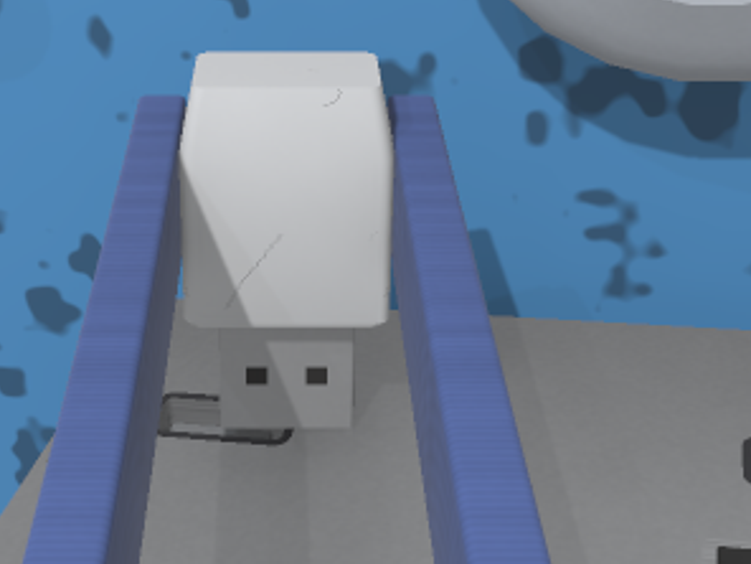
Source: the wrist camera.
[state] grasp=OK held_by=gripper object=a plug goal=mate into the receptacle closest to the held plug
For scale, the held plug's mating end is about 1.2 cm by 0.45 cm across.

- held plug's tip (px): (286, 415)
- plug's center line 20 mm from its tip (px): (286, 220)
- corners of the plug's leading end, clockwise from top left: (222, 402), (350, 402), (352, 430), (220, 430)
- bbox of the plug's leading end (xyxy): [220, 402, 352, 430]
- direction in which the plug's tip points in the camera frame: [0.00, 0.91, 0.41]
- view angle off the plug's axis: 55.8°

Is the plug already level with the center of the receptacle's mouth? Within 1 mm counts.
yes
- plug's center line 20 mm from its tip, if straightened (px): (263, 224)
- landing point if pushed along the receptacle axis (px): (287, 422)

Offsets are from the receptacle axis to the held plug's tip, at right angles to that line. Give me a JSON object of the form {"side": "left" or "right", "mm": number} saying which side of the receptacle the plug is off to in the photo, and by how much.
{"side": "right", "mm": 5.9}

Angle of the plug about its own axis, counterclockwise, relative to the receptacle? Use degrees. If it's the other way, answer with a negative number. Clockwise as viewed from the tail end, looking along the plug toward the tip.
15.1

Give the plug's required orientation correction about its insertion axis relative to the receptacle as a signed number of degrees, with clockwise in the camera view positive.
15.1°

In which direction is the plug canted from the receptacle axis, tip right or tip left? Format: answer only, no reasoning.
left

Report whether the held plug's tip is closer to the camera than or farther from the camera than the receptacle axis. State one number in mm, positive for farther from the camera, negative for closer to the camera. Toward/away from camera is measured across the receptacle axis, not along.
-2.1

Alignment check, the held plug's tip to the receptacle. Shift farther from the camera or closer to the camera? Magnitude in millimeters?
2.1 mm farther
